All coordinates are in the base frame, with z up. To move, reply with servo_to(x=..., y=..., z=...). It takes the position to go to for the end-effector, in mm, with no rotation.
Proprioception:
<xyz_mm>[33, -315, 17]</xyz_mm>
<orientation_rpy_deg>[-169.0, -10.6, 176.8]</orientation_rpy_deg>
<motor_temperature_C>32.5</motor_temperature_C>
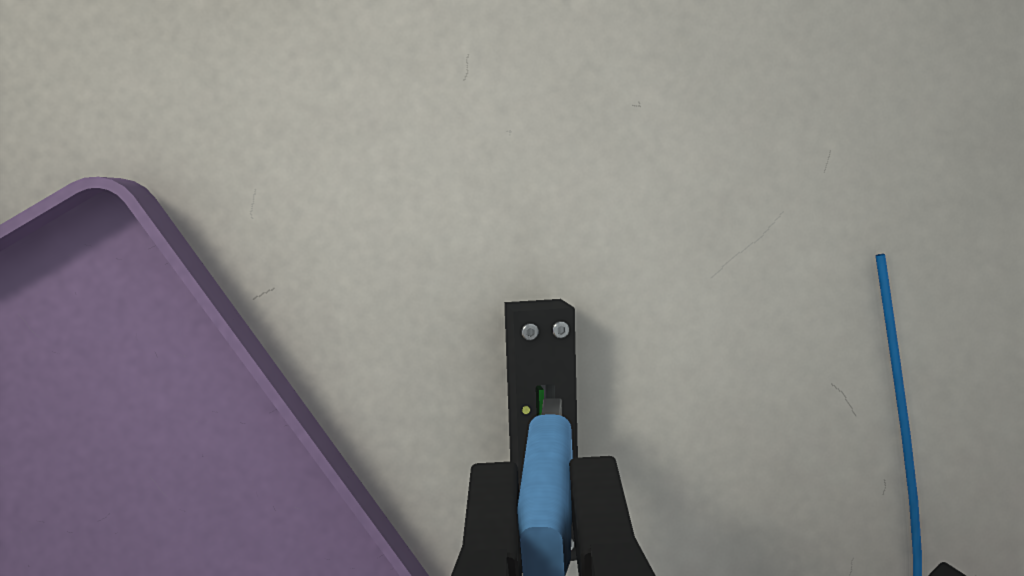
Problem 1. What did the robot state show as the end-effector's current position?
[33, -315, 17]
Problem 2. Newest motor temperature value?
32.5 C
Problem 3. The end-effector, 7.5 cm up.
servo_to(x=33, y=-315, z=92)
